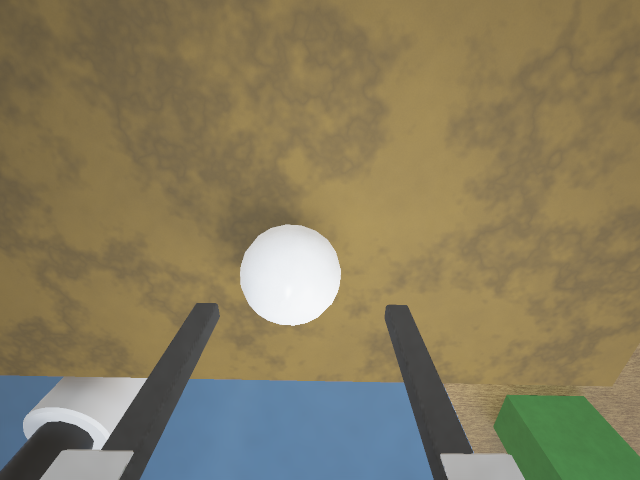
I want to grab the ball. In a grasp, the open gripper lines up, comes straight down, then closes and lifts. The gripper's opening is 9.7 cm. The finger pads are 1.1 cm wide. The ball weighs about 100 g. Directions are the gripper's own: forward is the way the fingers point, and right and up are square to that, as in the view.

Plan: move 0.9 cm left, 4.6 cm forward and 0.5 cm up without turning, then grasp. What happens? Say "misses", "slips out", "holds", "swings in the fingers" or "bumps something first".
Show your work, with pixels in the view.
Open fingertips: (226, 263) and (359, 265)
Their height above the table: 2.5 cm
Way in: clear.
The fingers overlap it by 4.4 cm from their tips.
Width at the pads: 6.8 cm
Once gripped, the pads press on it head-on.
Weight: about 100 g
Center of mass: (291, 273), 0.3 cm horizontally from the middle of where it's gripped
The pads can hold that.
Answer: holds

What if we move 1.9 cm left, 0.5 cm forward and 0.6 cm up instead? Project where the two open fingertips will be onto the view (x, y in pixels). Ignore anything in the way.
(189, 296) and (351, 298)

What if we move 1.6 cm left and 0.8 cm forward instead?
(197, 302) and (355, 303)

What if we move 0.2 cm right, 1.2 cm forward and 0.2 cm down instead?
(229, 300) and (383, 302)
